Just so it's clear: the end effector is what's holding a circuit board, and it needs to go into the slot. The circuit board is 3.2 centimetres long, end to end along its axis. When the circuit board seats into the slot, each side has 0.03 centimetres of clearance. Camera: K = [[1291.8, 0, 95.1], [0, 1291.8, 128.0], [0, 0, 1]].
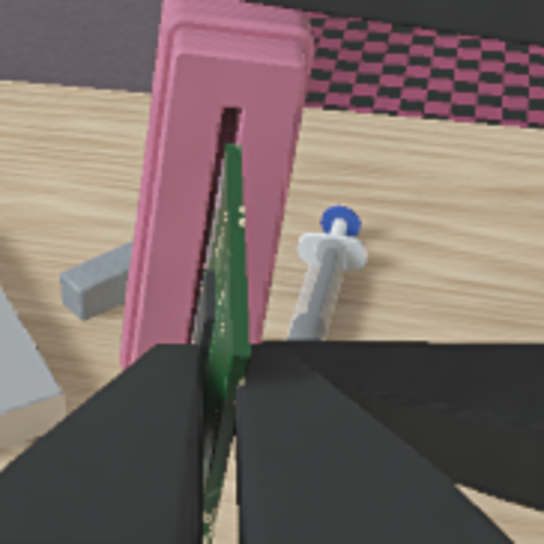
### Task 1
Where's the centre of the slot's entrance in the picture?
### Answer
[211, 245]
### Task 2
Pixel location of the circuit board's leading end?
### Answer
[211, 269]
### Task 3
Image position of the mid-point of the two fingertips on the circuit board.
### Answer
[218, 364]
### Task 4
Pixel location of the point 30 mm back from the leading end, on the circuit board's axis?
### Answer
[213, 475]
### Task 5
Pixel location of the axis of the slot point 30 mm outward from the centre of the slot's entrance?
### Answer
[212, 401]
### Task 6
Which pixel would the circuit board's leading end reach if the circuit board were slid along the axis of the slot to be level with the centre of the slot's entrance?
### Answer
[211, 245]
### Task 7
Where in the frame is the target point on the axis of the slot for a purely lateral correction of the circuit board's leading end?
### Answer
[211, 269]
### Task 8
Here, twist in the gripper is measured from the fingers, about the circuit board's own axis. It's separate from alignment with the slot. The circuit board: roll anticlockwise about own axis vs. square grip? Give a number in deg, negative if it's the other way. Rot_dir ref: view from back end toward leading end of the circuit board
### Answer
-9
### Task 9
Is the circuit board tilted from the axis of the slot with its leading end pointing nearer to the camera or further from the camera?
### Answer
nearer
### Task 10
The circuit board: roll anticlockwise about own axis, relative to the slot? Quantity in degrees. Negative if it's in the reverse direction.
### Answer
0
